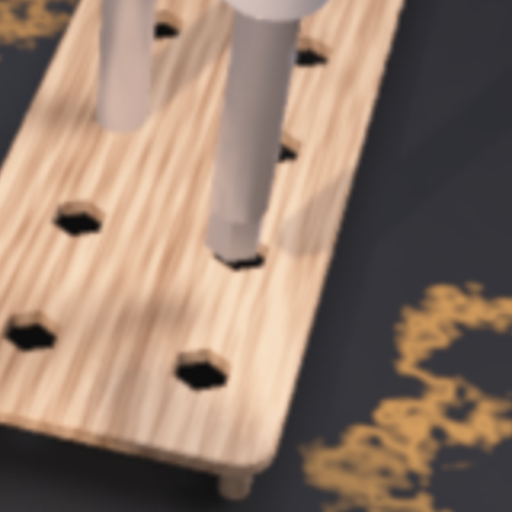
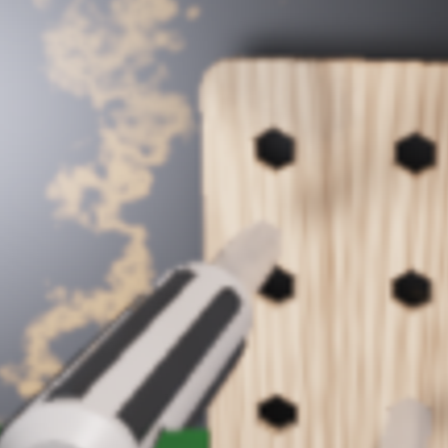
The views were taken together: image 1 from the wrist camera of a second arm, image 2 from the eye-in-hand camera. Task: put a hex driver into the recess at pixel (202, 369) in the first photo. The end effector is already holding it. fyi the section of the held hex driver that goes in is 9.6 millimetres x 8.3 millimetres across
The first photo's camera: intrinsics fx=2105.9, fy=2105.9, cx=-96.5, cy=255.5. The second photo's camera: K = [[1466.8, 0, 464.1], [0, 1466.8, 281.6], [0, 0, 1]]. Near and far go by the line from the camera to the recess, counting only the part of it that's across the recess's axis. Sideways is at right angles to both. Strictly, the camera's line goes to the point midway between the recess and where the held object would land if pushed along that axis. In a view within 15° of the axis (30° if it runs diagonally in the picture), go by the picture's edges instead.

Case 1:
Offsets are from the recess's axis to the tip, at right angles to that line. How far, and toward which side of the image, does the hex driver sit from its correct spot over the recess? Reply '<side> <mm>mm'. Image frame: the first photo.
right 2.6mm
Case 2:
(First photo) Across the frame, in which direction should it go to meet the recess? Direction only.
left
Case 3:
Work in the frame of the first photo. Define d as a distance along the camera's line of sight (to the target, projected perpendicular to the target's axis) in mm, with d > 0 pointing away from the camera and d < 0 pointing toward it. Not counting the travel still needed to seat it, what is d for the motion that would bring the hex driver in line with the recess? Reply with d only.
-14.5
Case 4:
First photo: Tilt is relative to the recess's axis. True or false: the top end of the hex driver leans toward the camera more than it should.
True
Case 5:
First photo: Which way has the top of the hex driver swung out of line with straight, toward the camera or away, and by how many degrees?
Toward the camera, 5.3°
